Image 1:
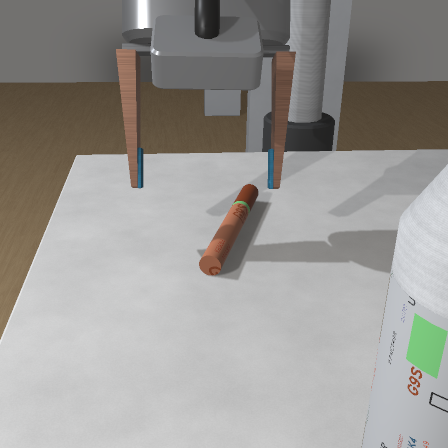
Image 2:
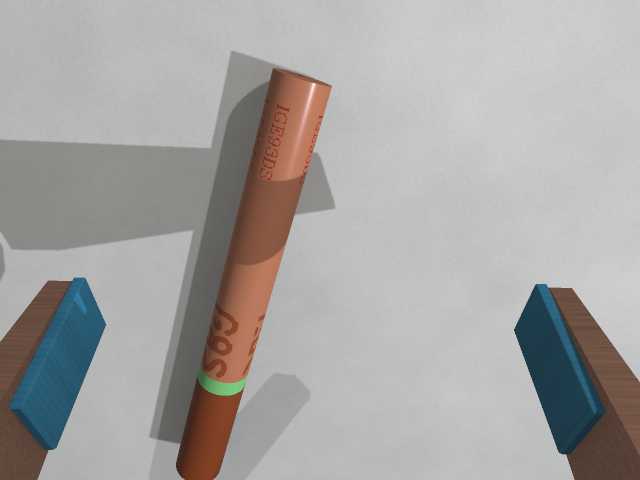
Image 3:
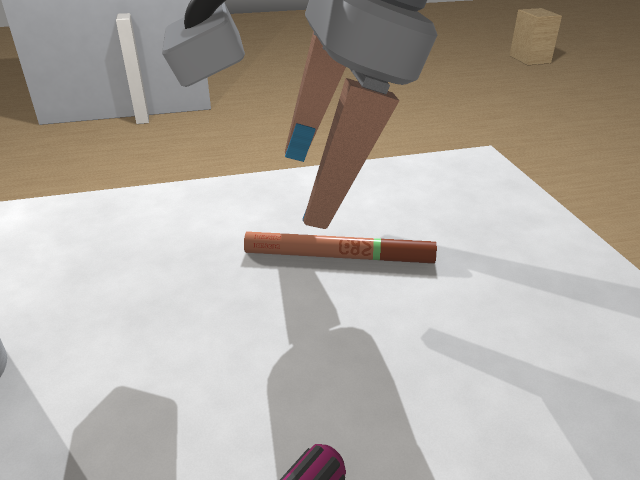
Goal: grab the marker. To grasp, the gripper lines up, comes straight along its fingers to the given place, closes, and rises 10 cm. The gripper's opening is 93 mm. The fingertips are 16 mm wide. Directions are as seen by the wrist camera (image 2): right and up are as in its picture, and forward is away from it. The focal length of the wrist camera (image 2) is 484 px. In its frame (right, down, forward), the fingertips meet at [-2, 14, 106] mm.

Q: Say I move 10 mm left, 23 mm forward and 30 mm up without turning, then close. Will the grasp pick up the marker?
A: No
